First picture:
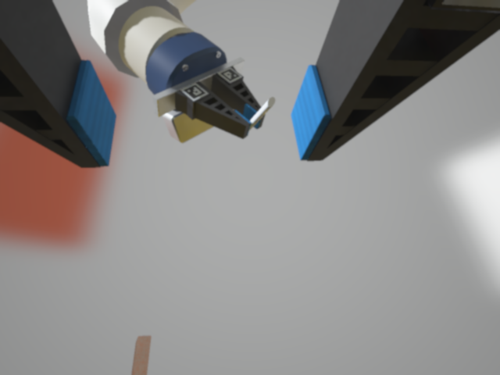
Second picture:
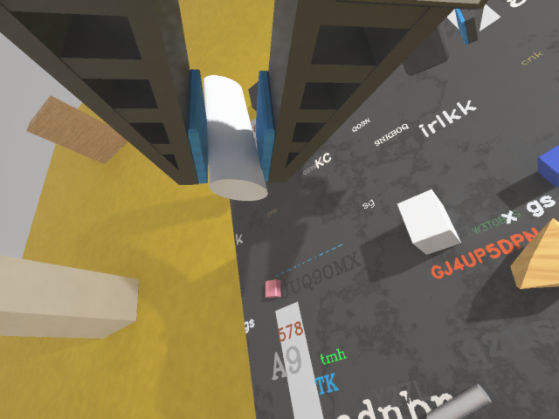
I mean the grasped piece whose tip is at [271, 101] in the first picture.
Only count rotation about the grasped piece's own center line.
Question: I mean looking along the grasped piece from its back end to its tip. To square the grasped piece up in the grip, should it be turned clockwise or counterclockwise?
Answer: Counterclockwise
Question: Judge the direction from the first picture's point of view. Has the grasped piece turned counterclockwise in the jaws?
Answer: Yes
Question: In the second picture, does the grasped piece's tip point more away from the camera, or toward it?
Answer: Away
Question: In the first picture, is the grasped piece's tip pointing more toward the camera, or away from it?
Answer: Toward
